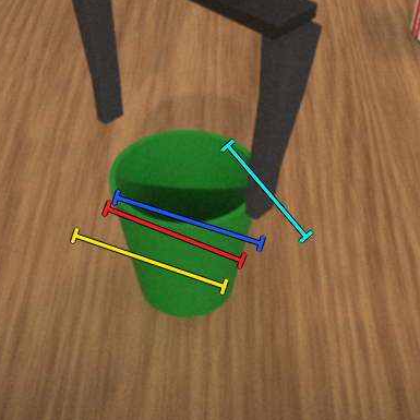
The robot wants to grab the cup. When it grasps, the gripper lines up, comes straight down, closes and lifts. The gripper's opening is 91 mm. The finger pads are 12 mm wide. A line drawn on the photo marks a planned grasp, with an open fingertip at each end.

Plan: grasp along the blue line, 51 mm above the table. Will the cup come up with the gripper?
Yes
